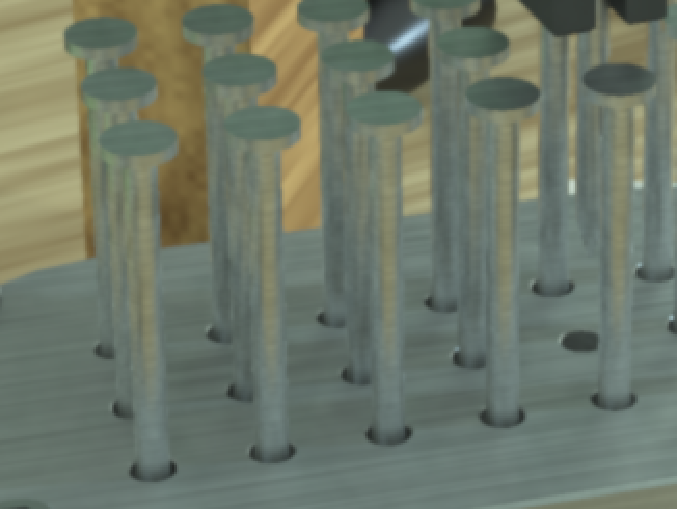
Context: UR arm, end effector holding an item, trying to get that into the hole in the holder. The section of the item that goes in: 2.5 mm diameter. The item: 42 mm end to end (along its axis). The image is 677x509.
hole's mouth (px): [582, 340]
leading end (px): [590, 256]
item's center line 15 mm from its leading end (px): [592, 86]
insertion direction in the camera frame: [-0.03, 0.92, 0.39]
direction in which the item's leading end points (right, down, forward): [-0.03, 0.92, 0.39]
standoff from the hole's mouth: 7.3 mm
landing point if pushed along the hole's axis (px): [588, 336]
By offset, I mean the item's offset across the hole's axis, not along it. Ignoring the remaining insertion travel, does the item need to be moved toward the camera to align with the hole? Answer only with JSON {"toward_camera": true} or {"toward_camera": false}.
{"toward_camera": true}
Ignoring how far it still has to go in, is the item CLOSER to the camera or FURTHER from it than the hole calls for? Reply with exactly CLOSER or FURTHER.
FURTHER
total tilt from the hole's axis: 0 degrees
